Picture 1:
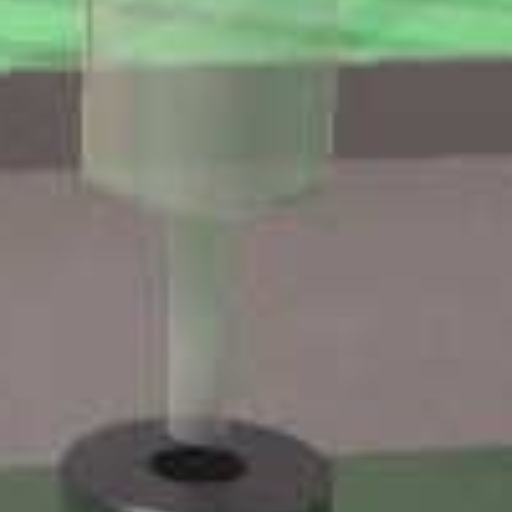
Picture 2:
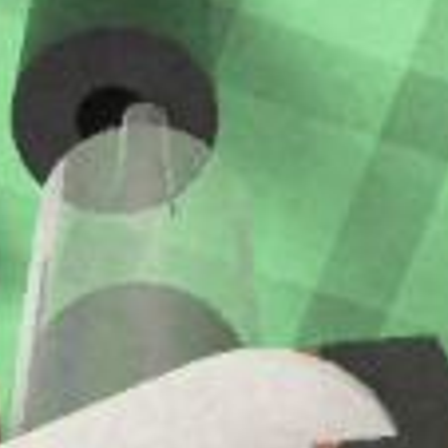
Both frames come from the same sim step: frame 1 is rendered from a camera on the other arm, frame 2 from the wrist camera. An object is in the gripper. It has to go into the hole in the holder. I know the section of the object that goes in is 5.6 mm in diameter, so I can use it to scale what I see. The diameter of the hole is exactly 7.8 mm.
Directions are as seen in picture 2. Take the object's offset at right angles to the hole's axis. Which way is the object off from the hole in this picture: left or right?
right
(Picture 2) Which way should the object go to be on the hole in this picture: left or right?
left
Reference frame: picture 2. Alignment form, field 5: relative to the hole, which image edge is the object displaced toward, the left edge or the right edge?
Right edge
